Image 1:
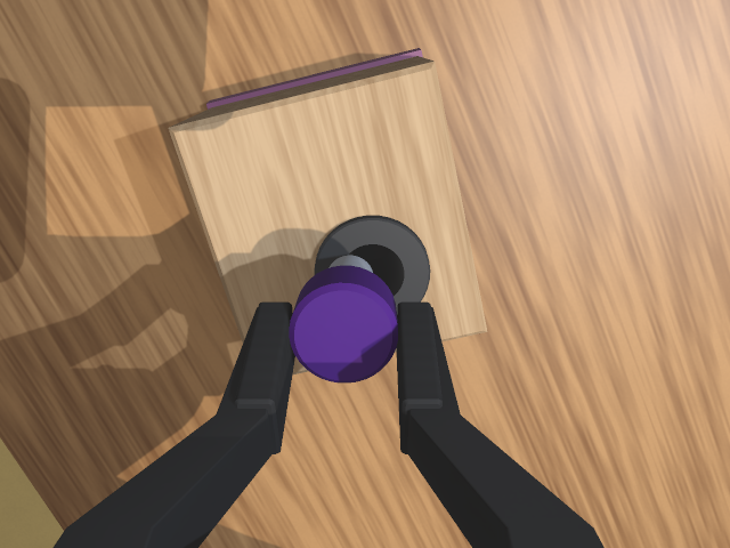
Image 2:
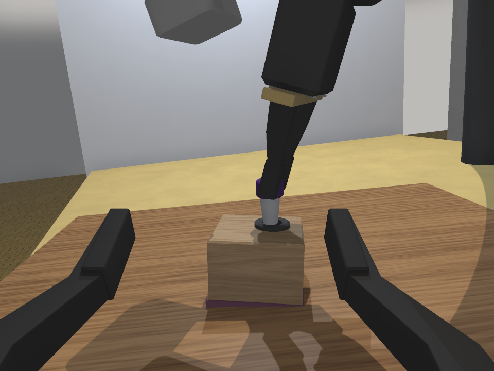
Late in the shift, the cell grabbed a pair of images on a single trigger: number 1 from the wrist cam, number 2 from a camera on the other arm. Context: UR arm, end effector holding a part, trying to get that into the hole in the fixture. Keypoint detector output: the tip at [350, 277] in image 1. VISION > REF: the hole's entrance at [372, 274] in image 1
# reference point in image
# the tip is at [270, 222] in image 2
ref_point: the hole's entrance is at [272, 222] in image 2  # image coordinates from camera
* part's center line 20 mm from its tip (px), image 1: [346, 313]
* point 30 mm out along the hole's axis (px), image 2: [272, 180]
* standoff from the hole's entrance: 1 mm
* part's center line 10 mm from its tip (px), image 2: [270, 208]
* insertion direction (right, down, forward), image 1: [-0.02, -0.34, 0.94]

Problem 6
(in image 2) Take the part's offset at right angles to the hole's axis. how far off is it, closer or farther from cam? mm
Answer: closer, 5 mm

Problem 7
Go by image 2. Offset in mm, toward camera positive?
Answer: 5 mm
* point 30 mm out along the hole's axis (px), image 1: [375, 337]
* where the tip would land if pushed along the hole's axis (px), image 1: [350, 275]
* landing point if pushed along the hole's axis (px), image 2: [270, 224]

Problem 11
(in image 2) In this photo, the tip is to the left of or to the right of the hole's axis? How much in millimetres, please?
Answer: 1 mm left

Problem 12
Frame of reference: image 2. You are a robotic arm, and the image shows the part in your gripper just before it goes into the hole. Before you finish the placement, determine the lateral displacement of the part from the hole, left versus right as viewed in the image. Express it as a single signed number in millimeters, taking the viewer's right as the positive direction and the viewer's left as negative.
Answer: -1 mm
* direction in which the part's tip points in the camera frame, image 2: [0.04, 0.97, 0.25]
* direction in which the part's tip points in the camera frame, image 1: [0.00, -0.31, 0.95]

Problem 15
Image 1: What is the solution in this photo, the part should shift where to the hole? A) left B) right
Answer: B

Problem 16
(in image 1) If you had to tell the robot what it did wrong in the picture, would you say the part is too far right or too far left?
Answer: I'd say it's too far left.
